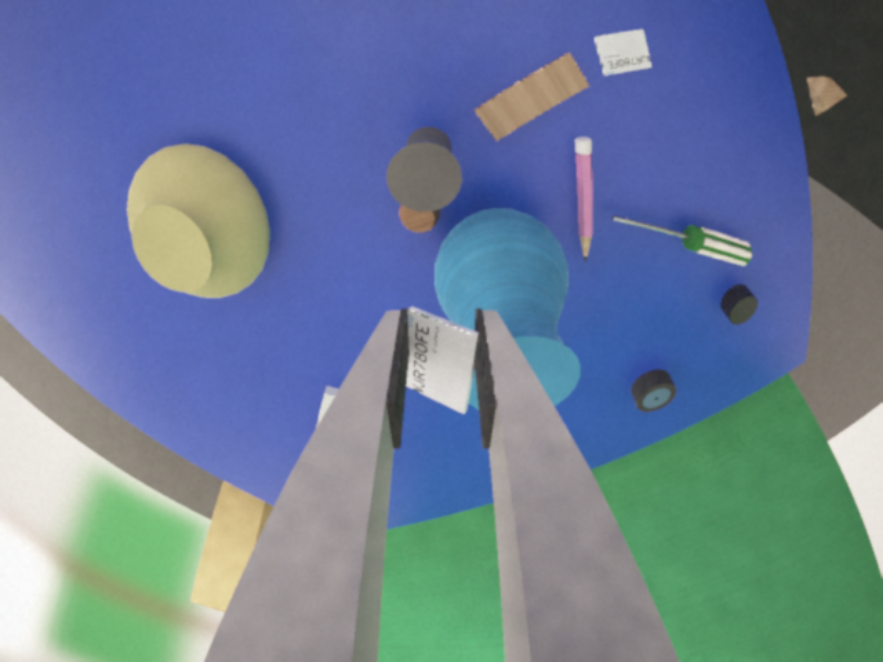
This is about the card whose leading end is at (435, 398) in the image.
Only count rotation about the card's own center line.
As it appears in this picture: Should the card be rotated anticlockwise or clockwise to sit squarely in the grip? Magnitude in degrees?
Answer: Anticlockwise, 31°
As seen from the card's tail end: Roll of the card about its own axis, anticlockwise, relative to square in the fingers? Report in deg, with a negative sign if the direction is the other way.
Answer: -31
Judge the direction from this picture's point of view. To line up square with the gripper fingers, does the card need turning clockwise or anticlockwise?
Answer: Anticlockwise
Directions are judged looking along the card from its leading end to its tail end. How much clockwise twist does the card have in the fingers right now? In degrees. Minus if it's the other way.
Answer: -31
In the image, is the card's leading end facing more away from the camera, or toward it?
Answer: Away
